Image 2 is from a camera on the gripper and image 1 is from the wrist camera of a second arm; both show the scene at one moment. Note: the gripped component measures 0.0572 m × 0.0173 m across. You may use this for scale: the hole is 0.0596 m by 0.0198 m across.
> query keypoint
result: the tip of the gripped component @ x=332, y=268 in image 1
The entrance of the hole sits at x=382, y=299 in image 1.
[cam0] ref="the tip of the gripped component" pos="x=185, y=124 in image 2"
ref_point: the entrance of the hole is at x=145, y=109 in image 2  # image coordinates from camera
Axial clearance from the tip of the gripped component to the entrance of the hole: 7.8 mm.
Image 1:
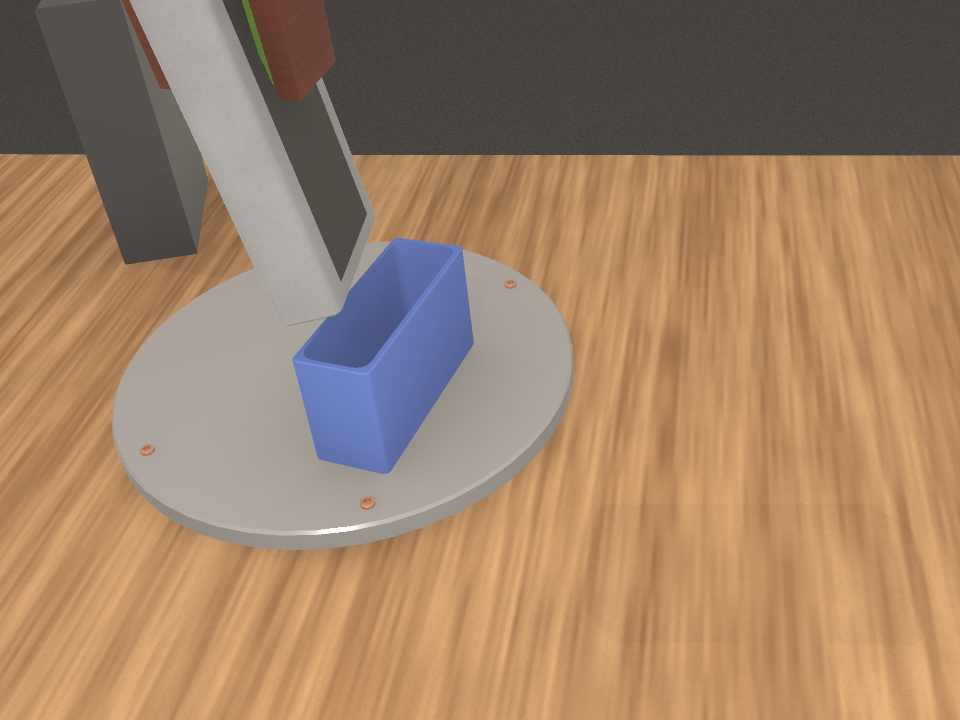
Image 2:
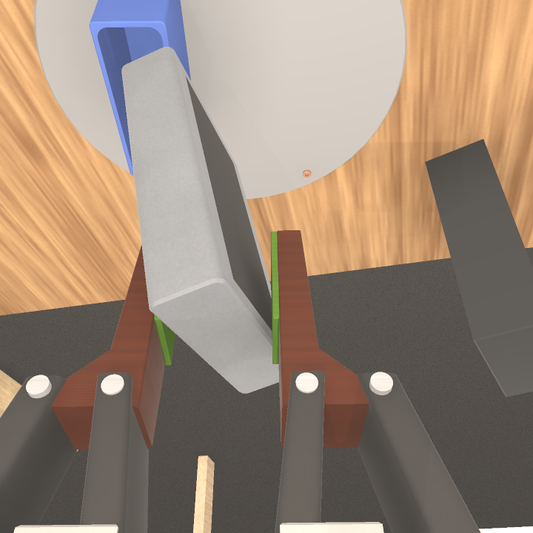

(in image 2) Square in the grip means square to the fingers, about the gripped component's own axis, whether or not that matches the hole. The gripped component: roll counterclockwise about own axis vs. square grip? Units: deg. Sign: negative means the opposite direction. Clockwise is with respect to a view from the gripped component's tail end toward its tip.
18
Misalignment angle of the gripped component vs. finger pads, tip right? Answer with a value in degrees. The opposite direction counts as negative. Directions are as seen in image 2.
-12
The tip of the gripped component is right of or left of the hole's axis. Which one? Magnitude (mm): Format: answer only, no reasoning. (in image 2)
right, 14 mm
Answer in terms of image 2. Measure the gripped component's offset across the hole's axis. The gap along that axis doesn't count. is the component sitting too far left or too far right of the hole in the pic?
too far right
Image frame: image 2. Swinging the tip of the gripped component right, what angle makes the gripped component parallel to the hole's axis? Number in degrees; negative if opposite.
12
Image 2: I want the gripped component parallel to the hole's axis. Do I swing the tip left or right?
right
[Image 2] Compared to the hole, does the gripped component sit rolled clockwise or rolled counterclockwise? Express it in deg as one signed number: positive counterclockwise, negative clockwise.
18
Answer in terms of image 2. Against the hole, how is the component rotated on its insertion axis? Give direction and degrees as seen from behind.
Anticlockwise 18°
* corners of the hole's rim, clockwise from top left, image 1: x=396, y=239, x=456, y=248, x=364, y=369, x=298, y=357
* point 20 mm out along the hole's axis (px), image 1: x=371, y=237
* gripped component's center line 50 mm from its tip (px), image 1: x=261, y=101
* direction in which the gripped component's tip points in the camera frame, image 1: [0.29, 0.81, 0.52]
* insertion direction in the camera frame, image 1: [0.09, 0.79, 0.61]
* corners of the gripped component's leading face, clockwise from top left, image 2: x=121, y=67, x=169, y=45, x=236, y=169, x=198, y=185
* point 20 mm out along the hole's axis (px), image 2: x=137, y=148
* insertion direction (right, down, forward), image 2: [-0.01, -0.80, 0.60]
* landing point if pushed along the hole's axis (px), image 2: x=187, y=109
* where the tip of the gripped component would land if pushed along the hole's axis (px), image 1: x=337, y=291
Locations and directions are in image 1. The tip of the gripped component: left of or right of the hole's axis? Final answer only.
left
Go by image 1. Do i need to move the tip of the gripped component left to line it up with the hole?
no
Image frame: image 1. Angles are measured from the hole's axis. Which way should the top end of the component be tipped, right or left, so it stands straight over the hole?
It should be tipped right.
